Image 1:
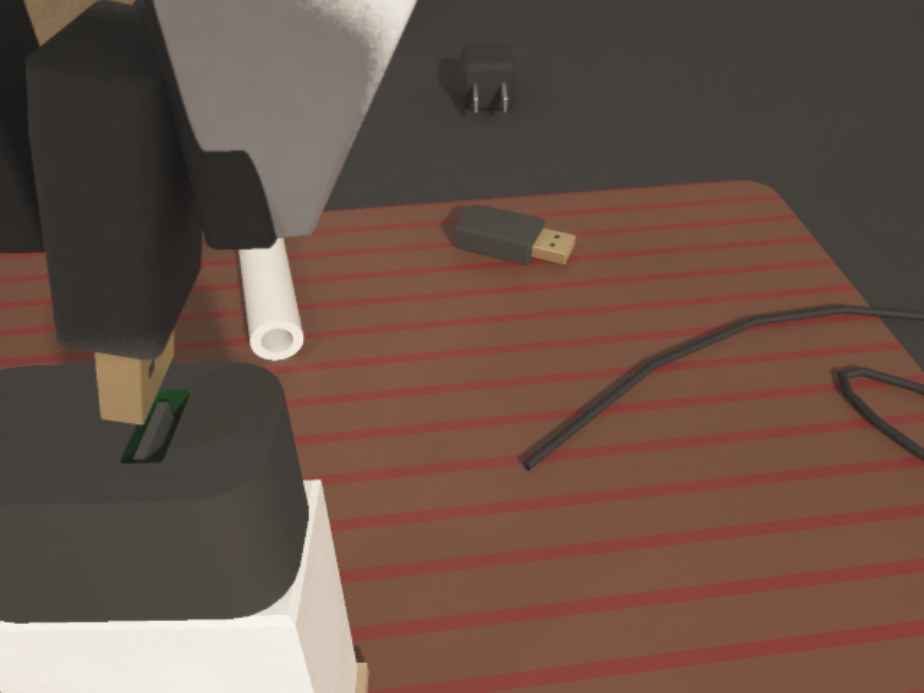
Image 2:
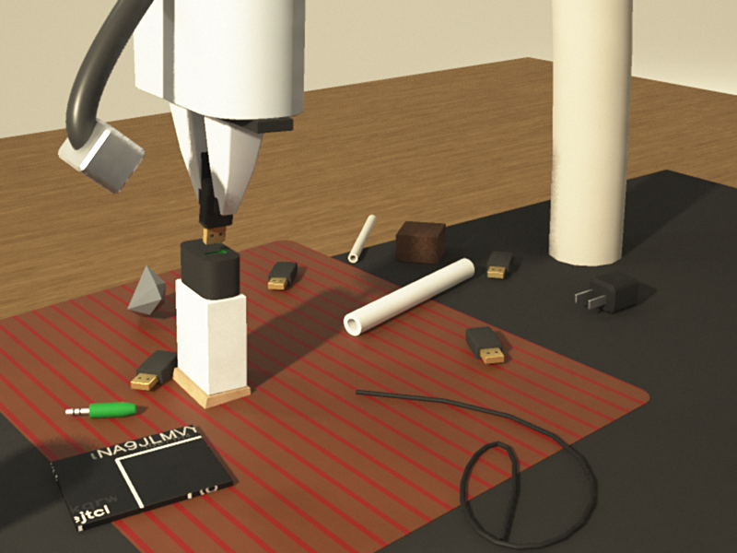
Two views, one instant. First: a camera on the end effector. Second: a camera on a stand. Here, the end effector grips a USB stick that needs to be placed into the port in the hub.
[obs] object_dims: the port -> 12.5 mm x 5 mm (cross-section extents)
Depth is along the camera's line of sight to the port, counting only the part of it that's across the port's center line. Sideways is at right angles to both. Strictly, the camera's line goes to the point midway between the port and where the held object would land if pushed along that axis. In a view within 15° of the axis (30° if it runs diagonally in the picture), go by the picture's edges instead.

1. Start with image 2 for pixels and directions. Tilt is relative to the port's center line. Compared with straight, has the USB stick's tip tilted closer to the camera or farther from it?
Farther from the camera.
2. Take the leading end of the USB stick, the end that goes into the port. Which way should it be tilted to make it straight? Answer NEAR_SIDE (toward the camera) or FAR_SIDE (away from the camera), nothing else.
NEAR_SIDE
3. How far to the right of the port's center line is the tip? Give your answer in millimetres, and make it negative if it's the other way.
-0.6
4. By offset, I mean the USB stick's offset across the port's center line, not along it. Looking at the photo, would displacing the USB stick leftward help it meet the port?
No
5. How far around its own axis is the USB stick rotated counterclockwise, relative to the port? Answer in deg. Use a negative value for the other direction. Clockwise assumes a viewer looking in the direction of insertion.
0
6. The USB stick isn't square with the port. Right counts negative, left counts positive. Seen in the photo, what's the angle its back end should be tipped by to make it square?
5°
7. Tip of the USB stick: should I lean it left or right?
Right.
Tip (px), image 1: (139, 385)
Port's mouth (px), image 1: (157, 424)
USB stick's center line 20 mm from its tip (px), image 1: (132, 239)
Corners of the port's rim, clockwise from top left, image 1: (152, 390), (191, 389), (162, 462), (118, 463)
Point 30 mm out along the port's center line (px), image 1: (73, 200)
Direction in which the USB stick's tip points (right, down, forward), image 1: [-0.24, 0.74, 0.63]
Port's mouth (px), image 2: (215, 252)
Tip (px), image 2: (214, 241)
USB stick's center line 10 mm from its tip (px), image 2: (215, 226)
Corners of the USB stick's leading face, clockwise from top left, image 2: (202, 241), (221, 237), (225, 241), (206, 245)
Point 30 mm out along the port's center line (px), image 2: (214, 202)
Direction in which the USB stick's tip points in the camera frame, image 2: [-0.15, 0.83, 0.53]
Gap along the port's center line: 6.9 mm
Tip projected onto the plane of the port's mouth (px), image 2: (214, 253)
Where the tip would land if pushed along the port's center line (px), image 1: (155, 428)
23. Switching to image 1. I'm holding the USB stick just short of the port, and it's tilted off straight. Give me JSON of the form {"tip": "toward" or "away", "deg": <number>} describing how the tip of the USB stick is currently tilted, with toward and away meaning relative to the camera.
{"tip": "away", "deg": 8}
